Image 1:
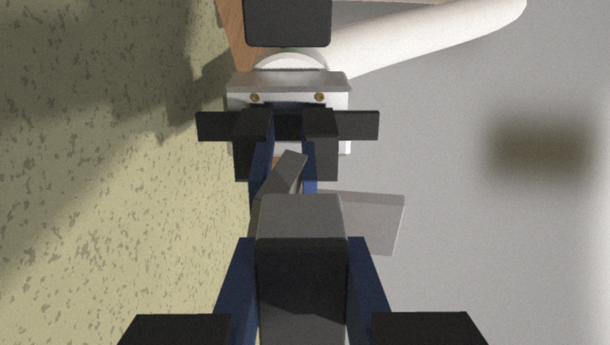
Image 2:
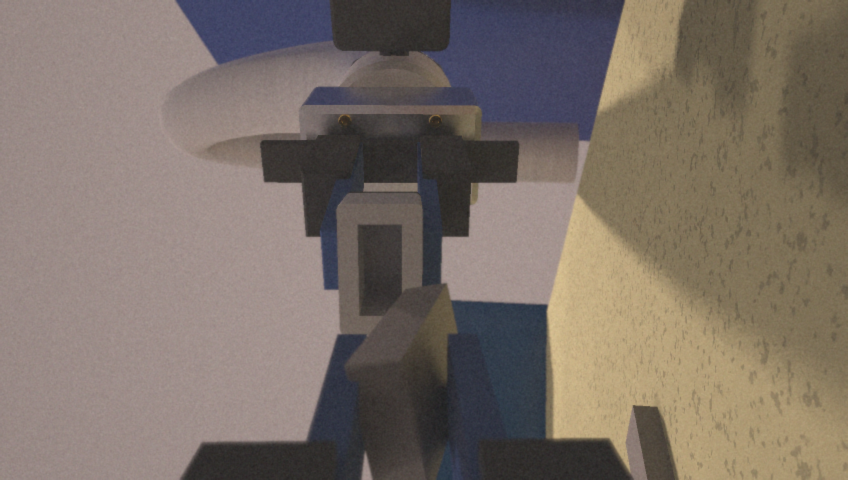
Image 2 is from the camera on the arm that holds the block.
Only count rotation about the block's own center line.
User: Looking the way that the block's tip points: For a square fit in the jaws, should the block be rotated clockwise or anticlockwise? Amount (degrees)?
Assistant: clockwise, 12 degrees
